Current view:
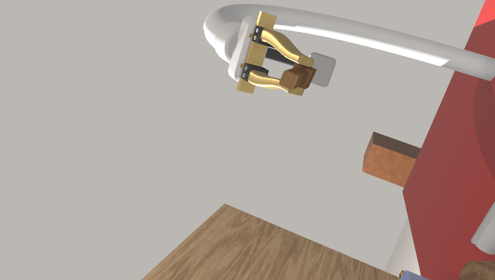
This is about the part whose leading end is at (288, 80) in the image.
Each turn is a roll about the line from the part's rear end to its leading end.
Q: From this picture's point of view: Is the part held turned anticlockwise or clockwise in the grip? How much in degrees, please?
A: 6 degrees clockwise

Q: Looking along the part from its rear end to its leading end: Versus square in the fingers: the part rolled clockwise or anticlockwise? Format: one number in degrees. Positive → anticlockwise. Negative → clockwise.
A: +6
